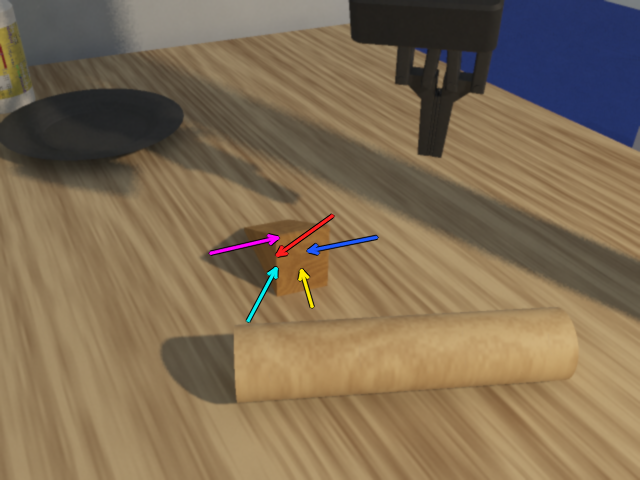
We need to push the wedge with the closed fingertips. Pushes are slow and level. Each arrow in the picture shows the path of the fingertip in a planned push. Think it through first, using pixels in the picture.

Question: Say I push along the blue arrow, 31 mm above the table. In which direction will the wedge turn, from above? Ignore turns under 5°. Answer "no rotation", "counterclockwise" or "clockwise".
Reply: Center of mass: (288, 247)
Path: (376, 237) to (309, 250)
Looking along the push, its line passes 28 mm left of the center of mass.
Pushing on the left turns it clockwise.
Answer: clockwise
